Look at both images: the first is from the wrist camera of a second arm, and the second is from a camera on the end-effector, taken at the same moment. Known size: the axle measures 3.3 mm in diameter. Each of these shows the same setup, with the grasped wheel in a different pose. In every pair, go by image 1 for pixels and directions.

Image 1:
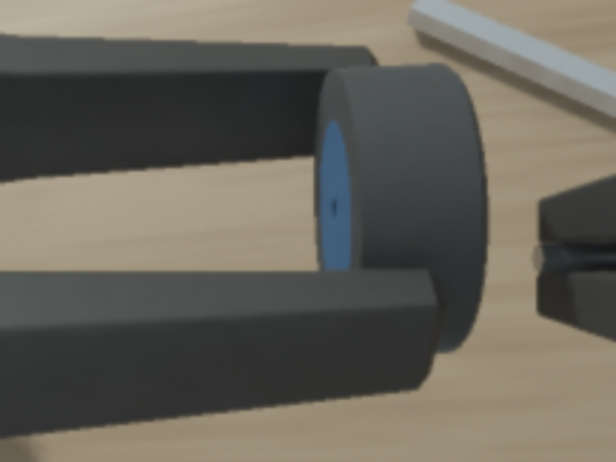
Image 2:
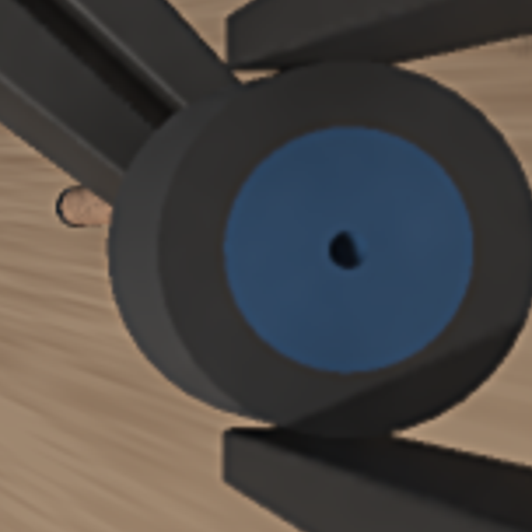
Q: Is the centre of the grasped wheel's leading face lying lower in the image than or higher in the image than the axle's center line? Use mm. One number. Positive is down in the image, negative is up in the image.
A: -6.2

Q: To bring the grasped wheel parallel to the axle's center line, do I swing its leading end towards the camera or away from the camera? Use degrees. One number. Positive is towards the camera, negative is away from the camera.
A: -1

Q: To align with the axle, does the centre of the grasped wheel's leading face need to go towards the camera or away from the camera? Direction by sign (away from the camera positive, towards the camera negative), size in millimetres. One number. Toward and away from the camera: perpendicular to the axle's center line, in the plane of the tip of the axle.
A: -3.4

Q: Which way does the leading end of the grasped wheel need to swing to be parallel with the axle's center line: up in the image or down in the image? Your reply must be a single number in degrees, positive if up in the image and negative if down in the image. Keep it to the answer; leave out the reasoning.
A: -1
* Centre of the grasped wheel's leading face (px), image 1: (446, 208)
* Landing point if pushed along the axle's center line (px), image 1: (526, 207)
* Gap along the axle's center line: 9.6 mm

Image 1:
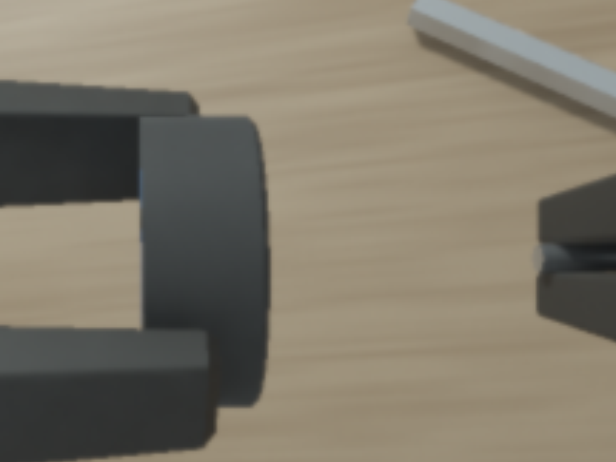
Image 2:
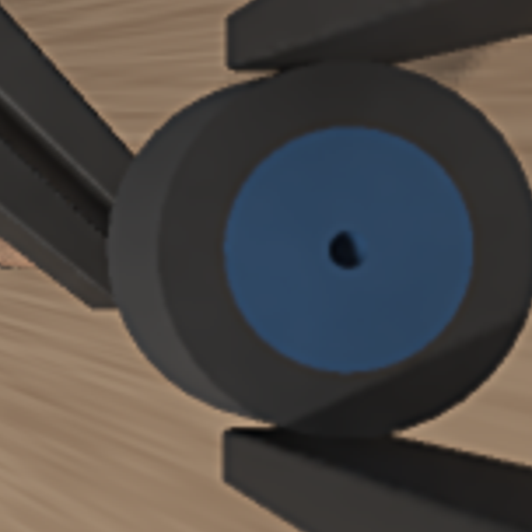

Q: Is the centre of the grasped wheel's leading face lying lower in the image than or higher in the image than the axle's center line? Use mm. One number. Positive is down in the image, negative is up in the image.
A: 0.0

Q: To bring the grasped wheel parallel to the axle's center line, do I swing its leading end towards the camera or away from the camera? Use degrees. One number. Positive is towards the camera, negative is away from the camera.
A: 0

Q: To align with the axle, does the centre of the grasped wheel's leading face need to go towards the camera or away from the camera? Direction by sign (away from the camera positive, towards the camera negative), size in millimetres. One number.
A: 0.0

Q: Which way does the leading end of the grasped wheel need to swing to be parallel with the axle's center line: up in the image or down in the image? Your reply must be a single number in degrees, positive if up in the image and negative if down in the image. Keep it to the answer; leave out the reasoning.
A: 0
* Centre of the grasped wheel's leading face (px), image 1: (252, 261)
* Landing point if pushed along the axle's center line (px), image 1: (537, 258)
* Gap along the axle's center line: 33.7 mm

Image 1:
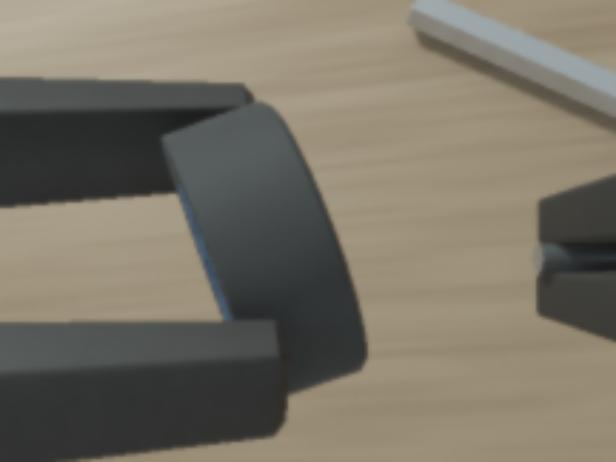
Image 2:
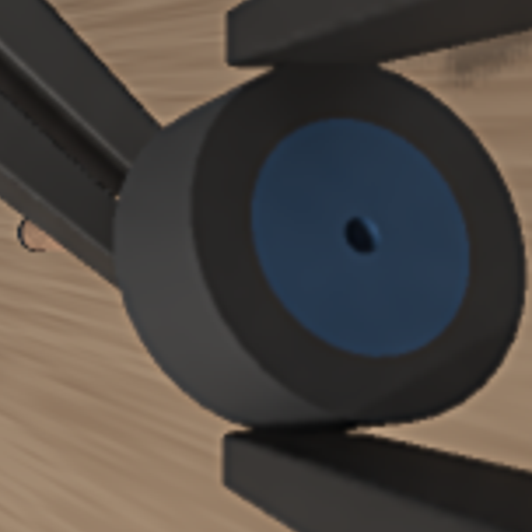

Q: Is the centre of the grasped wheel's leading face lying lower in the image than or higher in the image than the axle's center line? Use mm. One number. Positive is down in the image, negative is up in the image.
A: -3.4

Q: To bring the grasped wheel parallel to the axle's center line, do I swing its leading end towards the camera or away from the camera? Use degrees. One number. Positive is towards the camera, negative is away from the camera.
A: -1

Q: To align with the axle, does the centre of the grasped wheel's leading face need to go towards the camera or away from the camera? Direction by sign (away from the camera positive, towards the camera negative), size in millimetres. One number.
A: -2.9

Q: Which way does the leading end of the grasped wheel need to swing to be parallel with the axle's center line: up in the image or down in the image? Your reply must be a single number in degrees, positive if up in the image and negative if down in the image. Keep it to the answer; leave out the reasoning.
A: -19
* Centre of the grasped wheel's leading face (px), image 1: (313, 233)
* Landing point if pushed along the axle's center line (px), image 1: (528, 230)
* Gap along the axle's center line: 26.0 mm

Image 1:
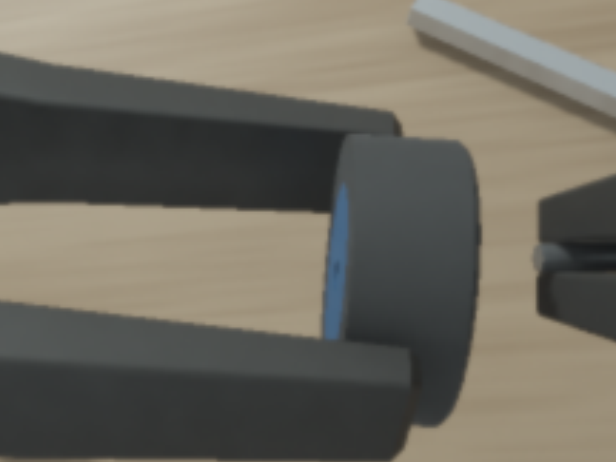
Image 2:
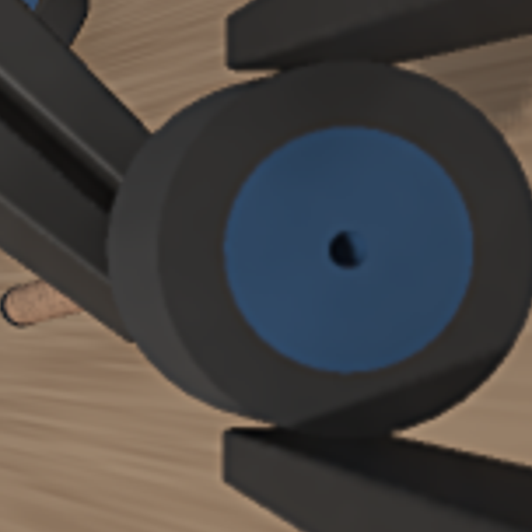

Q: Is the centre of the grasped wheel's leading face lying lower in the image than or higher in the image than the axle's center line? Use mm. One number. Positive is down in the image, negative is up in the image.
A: 3.1

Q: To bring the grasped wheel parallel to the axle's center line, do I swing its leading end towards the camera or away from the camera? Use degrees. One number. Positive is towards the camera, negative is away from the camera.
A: -5

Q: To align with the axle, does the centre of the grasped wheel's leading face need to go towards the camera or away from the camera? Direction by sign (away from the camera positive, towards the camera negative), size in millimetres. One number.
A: -3.7

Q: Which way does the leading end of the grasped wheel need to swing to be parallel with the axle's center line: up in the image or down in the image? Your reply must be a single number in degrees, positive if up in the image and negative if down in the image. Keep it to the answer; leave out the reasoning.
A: 5
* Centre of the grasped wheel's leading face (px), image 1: (448, 284)
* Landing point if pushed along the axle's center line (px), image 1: (526, 283)
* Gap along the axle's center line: 9.4 mm
